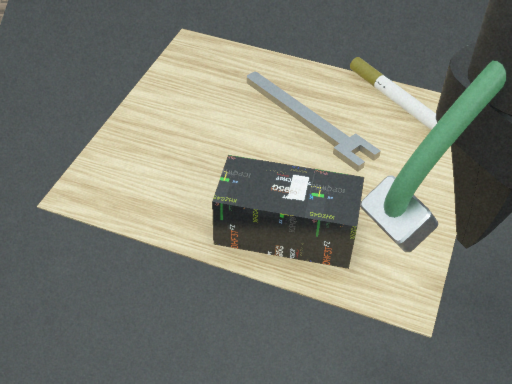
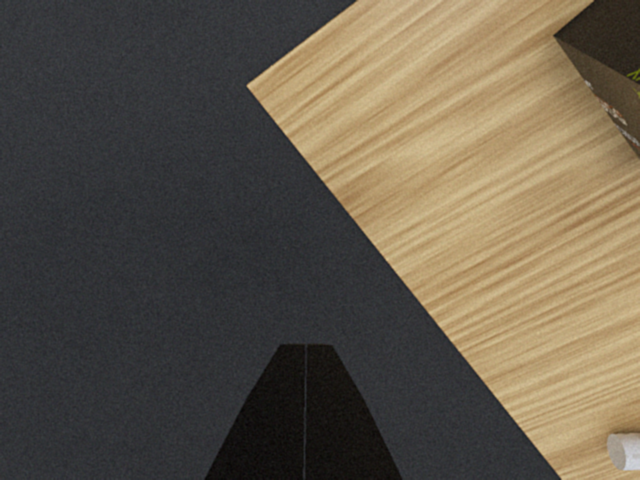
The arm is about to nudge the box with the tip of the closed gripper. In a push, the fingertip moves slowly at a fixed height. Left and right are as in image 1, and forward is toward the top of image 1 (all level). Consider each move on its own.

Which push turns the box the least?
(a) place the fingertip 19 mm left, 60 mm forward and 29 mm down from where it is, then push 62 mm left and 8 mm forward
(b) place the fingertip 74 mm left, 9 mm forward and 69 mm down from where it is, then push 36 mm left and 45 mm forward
(a)

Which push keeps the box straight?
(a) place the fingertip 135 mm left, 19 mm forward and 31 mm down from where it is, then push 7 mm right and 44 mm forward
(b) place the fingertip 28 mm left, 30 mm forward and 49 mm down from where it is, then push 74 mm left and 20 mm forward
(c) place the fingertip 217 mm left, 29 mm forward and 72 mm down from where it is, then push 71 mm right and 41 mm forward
(a)

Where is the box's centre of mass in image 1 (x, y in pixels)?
(287, 211)

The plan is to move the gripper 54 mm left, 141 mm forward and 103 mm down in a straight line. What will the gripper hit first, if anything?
The table

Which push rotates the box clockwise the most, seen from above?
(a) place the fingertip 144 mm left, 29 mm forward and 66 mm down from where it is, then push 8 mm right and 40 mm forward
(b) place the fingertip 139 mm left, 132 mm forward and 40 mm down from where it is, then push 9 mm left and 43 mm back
(a)
